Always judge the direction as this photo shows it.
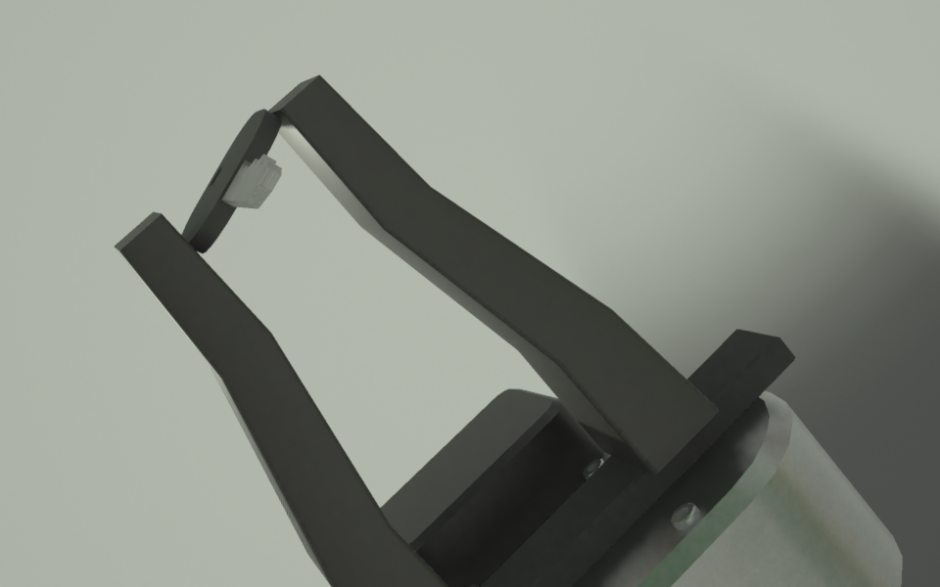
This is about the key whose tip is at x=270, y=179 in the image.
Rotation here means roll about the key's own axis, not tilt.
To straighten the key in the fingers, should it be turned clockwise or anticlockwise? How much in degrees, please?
18.2° clockwise
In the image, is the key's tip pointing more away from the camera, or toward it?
Toward
